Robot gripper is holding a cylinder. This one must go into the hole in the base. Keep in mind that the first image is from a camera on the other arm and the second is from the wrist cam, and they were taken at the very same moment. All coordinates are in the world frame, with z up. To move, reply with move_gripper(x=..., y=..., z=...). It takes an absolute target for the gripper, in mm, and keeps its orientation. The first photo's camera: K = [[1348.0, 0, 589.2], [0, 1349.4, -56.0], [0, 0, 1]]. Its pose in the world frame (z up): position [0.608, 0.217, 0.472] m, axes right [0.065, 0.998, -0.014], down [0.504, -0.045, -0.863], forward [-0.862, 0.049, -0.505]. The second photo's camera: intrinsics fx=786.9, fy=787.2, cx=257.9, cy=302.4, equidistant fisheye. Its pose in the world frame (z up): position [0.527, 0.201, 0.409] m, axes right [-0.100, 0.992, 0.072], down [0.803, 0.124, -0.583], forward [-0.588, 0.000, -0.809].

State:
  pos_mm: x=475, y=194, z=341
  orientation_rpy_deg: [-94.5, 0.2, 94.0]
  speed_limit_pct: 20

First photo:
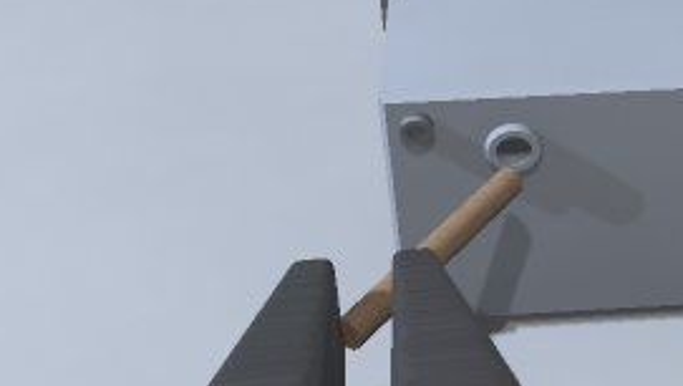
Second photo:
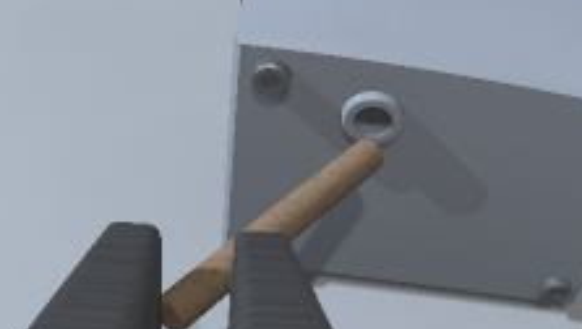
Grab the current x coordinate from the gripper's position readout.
475 mm
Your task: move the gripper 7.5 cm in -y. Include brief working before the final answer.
Now at x=475, y=194, z=341
Move by x=0, y=-75, z=0
x: 475 + 0 = 475
y: 194 - 75 = 119
z: 341 + 0 = 341
Answer: move_gripper(x=475, y=119, z=341)
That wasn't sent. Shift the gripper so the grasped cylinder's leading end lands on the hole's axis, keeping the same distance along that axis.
move_gripper(x=475, y=195, z=341)
